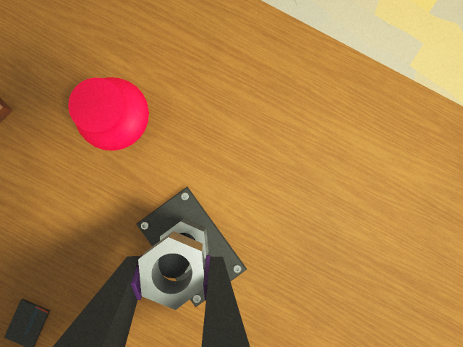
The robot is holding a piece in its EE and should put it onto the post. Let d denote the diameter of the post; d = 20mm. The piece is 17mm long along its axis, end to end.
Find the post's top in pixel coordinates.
(172,261)
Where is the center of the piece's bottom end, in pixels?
(176,263)
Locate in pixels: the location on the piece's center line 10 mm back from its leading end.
(174,268)
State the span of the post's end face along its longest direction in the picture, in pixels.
31
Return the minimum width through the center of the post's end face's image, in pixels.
31
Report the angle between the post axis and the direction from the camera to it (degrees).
21
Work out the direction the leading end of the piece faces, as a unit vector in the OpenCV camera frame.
[-0.08, 0.04, 1.00]
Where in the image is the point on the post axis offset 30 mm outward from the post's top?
(156,281)
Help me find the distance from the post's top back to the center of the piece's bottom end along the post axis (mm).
2.4
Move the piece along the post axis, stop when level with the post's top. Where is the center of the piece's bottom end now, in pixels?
(177,261)
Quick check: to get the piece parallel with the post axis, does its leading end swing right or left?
Right
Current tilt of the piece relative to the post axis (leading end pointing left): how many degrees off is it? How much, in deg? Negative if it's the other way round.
4
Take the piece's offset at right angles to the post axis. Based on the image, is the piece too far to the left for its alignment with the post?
No
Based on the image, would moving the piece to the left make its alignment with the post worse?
No
